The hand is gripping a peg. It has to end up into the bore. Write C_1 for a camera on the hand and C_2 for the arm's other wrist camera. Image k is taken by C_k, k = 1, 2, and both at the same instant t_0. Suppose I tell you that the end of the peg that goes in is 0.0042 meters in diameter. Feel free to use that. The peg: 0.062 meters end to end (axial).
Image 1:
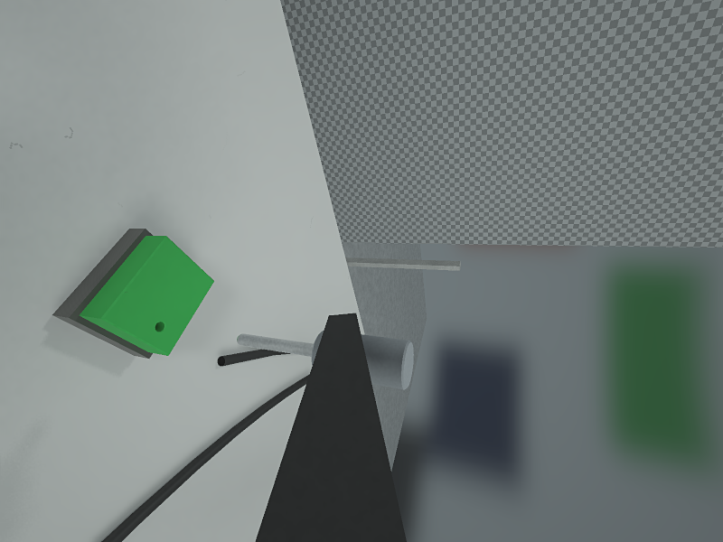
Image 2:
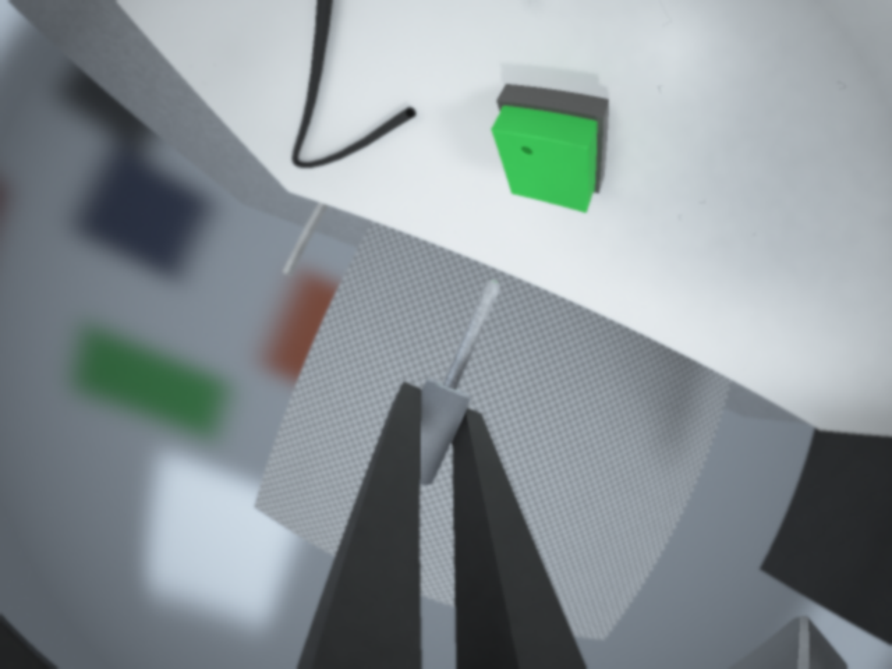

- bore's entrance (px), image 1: (160,326)
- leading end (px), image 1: (238,338)
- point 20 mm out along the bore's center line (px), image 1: (193,331)
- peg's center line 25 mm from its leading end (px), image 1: (298,348)
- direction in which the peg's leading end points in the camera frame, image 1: [-0.93, -0.04, 0.36]
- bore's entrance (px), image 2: (526,151)
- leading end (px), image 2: (495,281)
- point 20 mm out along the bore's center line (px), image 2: (507,193)
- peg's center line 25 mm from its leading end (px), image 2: (461,359)
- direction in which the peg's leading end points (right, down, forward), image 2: [0.40, -0.91, 0.11]
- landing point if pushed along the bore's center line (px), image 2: (549,149)
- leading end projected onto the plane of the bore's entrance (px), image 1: (139,323)
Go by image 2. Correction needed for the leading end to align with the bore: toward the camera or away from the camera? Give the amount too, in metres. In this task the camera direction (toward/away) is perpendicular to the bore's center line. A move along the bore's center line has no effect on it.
away, 0.006 m
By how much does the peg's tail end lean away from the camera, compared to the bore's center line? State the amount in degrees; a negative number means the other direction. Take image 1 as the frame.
0
